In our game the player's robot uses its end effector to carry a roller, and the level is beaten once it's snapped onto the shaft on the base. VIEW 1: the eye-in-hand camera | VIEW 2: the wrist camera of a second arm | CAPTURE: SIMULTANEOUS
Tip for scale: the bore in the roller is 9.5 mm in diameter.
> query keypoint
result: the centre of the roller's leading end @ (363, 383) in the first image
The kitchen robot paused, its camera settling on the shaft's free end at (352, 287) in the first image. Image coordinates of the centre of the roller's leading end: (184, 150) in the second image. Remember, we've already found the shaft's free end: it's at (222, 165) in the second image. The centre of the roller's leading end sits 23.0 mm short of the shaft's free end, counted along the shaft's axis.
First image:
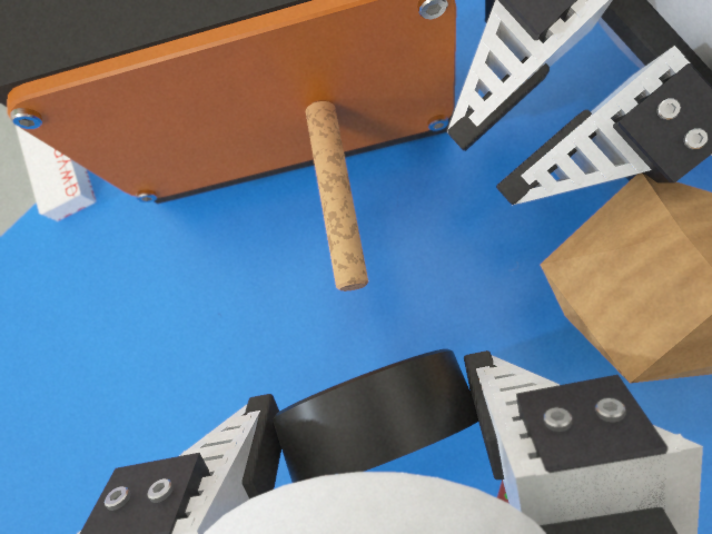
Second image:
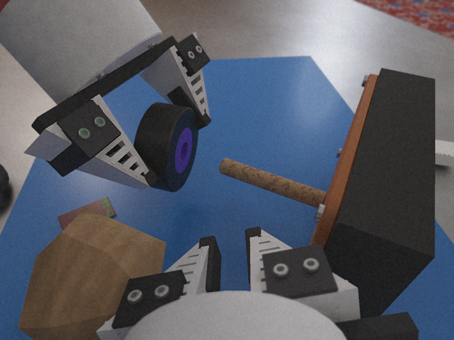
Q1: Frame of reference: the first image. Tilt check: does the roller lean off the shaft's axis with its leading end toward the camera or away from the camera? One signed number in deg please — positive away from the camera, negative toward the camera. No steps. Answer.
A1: 2
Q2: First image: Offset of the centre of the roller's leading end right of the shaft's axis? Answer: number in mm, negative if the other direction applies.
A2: -1.6
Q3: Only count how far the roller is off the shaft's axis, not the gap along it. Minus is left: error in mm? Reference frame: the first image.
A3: -1.6 mm
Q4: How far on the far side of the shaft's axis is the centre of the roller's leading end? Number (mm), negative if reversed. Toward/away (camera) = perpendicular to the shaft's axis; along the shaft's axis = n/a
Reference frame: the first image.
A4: 1.3
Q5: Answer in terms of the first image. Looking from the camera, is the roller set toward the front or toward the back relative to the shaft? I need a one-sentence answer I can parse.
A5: It is set toward the back.
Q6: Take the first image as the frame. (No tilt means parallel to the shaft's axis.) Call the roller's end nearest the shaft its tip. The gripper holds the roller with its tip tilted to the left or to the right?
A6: The tip is tilted to the left.
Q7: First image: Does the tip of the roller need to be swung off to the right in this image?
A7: Yes.
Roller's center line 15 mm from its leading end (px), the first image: (386, 445)
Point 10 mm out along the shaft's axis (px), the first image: (360, 327)
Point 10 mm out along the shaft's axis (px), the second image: (204, 159)
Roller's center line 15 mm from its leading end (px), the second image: (157, 145)
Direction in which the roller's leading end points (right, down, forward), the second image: [0.96, 0.21, -0.18]
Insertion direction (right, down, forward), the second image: [0.90, 0.32, -0.30]
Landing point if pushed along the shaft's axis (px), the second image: (223, 164)
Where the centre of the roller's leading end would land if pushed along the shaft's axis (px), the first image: (346, 289)
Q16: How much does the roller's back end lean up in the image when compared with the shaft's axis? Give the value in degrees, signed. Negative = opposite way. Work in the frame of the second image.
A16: -7
